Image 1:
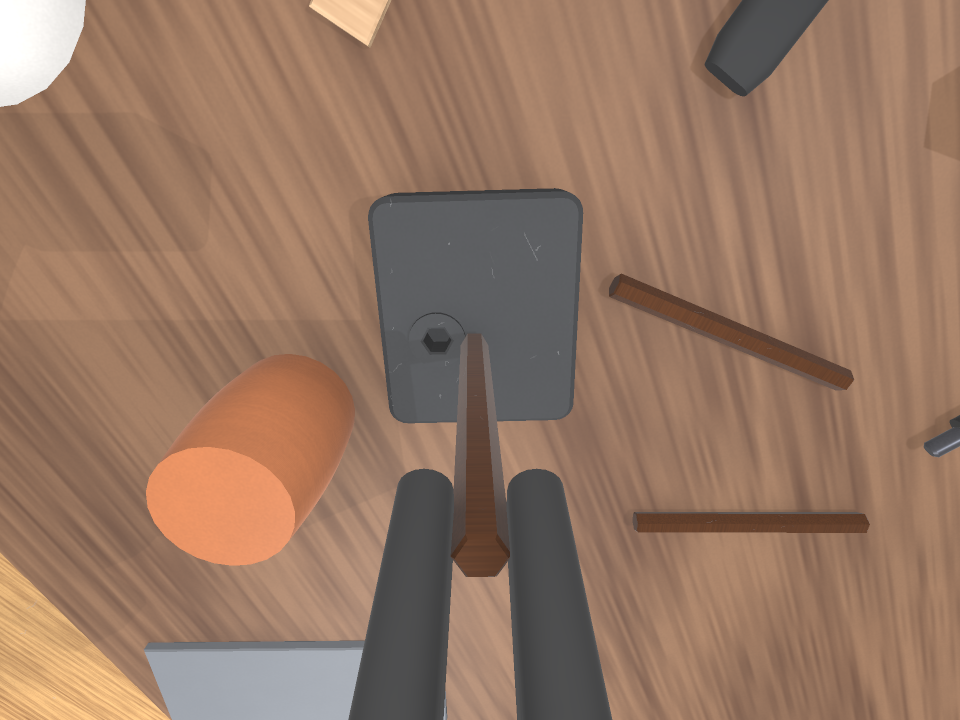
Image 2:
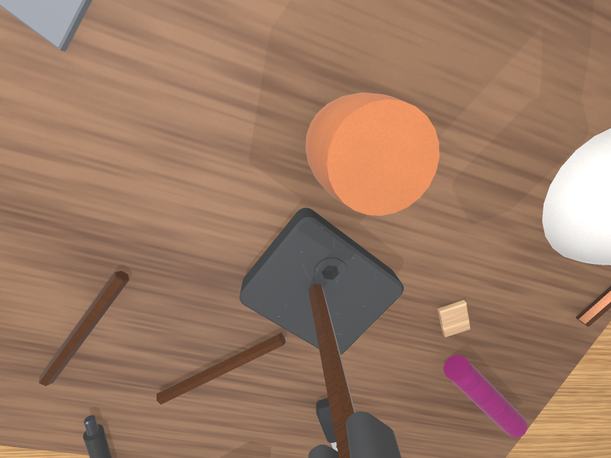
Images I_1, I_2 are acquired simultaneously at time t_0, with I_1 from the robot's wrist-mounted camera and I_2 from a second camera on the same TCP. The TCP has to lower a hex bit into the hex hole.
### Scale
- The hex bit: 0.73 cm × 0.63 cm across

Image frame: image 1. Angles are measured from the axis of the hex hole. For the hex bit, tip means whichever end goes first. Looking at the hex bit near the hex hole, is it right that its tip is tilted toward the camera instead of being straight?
No
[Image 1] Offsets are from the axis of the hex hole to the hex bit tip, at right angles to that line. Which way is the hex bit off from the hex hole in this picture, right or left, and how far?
Right, 9.9 mm
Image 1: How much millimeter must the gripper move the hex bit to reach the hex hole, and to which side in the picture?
9.9 mm to the left
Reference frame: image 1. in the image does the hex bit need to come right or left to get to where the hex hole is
left
